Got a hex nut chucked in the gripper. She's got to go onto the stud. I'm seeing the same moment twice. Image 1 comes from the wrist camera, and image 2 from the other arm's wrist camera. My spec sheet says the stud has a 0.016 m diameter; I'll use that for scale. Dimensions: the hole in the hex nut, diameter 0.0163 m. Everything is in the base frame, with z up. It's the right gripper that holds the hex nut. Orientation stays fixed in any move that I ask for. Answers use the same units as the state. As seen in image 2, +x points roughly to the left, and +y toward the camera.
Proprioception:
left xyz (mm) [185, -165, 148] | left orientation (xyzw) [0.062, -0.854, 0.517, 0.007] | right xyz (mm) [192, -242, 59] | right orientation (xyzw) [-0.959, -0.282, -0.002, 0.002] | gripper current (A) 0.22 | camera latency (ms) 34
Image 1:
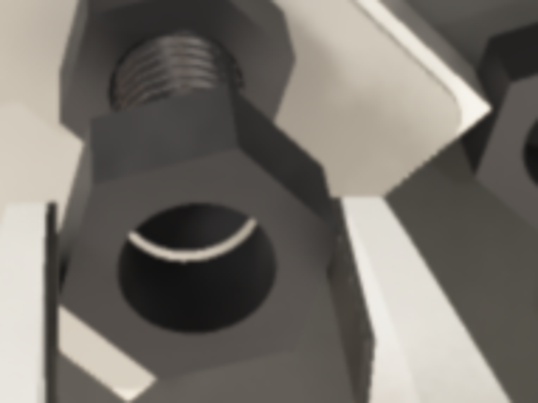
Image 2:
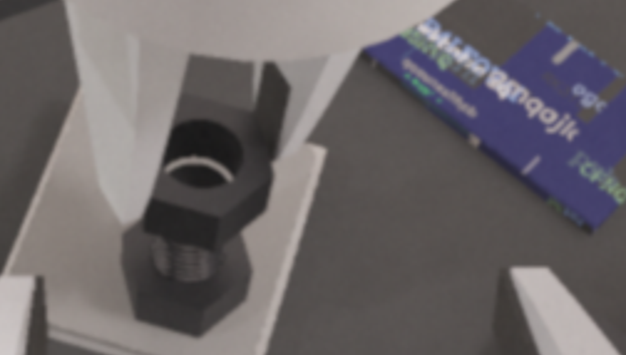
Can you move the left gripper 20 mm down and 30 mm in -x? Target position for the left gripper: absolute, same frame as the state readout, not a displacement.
[155, -165, 128]
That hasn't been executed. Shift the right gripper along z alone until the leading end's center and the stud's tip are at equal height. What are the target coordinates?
[192, -242, 59]
